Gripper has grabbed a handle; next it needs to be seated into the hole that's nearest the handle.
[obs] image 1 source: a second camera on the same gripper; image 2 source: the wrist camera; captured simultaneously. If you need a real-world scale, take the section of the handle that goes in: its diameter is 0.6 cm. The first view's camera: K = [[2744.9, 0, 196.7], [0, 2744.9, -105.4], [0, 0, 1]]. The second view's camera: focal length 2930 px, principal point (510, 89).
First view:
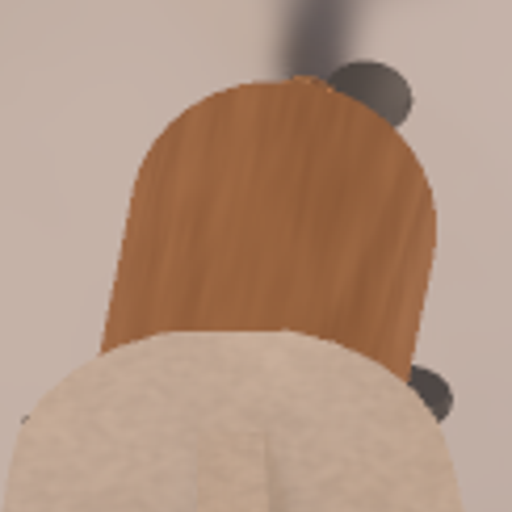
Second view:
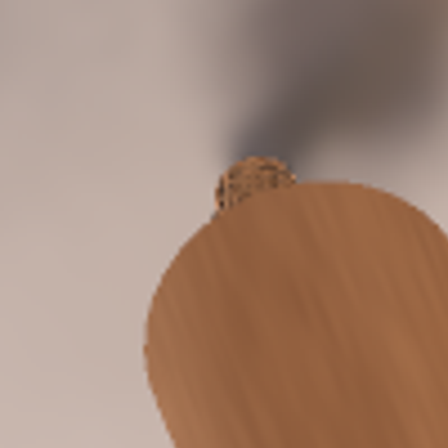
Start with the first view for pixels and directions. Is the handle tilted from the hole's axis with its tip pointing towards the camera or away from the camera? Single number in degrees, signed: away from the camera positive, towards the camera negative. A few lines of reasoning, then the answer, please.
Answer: If it were straight, the handle would be seen about 34° from end-on
It's seen about 21° from end-on
Its back end leans 34 - 21 = 13° towards the camera, so its tip points away from the camera
So: 13
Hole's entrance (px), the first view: (367, 98)
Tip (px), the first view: (306, 110)
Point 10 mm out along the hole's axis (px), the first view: (358, 173)
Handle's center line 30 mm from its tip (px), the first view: (273, 270)
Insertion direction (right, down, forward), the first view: [0.12, -0.49, 0.86]
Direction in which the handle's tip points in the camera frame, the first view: [0.11, -0.28, 0.95]
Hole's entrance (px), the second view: (255, 236)
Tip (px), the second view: (255, 194)
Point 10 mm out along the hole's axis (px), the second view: (245, 297)
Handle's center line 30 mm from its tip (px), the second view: (334, 390)
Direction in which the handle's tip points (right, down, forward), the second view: [-0.24, -0.36, 0.90]
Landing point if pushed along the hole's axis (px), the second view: (258, 178)
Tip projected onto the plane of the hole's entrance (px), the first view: (309, 90)
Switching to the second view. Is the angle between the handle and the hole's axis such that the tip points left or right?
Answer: Left
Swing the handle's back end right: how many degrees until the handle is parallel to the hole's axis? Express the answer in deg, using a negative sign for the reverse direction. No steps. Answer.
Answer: -13
